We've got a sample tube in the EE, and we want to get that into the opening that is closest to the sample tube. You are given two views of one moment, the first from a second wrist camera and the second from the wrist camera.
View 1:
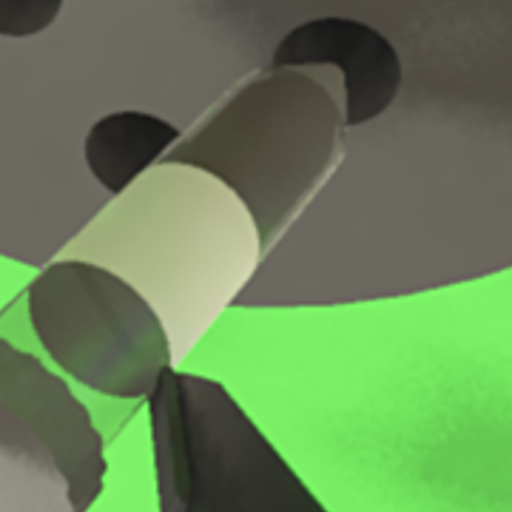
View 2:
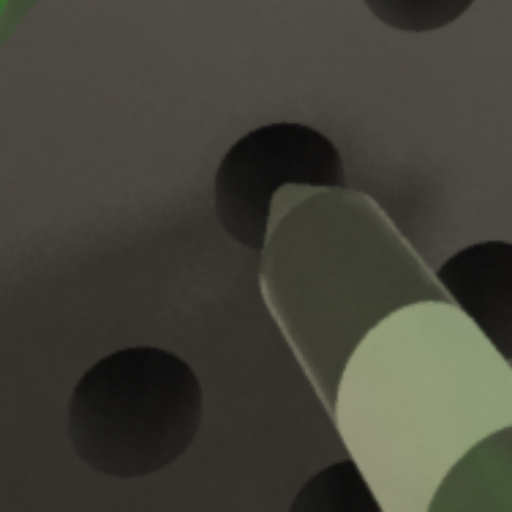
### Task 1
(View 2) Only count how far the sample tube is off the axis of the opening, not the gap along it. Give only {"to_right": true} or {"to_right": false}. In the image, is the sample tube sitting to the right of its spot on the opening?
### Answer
{"to_right": true}
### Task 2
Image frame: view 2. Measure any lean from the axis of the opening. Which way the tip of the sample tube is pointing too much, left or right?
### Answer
It points too much to the left.
